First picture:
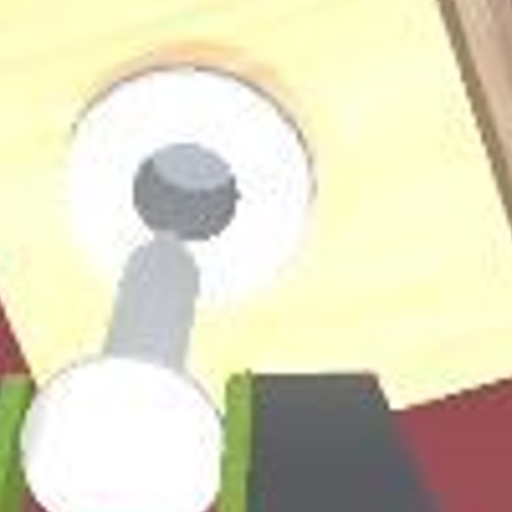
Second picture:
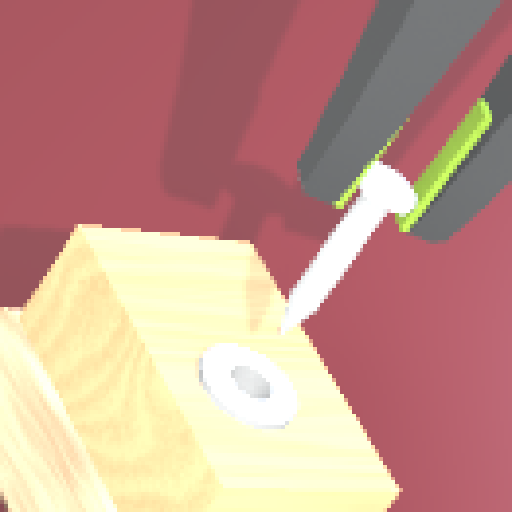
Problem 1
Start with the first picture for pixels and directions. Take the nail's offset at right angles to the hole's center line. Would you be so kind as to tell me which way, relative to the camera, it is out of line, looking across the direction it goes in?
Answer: Toward the camera
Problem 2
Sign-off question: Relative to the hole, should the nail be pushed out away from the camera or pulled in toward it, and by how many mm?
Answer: Out away from the camera, 0.8 mm
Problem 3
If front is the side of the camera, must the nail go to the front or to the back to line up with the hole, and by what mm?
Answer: To the back, 0.8 mm.
